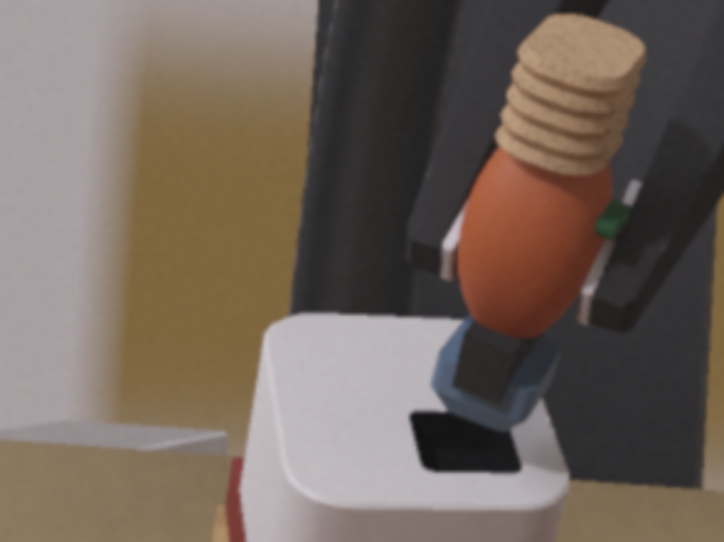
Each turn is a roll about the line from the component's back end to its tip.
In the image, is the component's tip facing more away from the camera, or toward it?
away
